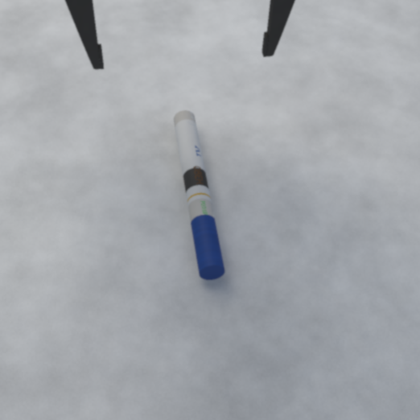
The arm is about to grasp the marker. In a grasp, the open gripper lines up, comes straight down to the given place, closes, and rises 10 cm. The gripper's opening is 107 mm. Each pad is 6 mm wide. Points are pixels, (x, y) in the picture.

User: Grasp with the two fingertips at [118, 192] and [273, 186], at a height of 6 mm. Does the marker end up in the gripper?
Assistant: Yes
